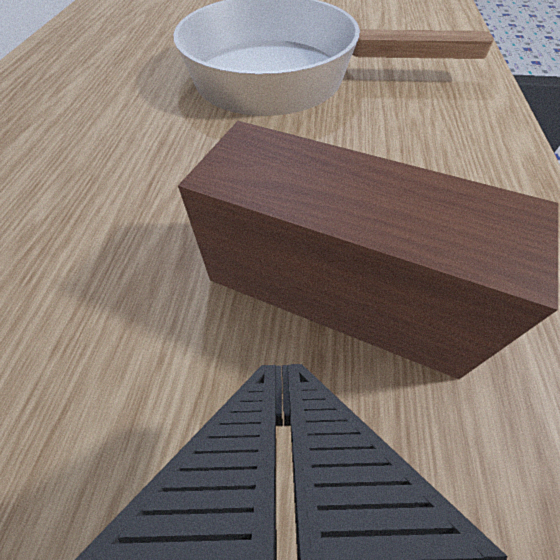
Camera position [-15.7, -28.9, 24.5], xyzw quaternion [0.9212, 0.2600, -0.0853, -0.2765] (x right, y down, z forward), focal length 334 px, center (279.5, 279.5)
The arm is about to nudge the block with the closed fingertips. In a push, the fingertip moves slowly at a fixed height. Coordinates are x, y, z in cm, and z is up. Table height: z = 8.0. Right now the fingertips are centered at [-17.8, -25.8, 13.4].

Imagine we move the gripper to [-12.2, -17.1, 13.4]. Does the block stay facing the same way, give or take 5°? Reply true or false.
false

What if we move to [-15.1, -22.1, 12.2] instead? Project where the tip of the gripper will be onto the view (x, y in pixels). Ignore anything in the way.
[387, 337]

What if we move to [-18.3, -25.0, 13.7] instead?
[279, 341]

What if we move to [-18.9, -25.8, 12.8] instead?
[255, 359]

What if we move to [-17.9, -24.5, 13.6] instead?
[297, 335]

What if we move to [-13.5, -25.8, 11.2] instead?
[382, 451]

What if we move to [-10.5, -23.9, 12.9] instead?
[510, 444]

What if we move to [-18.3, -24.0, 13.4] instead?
[295, 322]

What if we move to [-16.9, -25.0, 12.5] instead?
[314, 373]
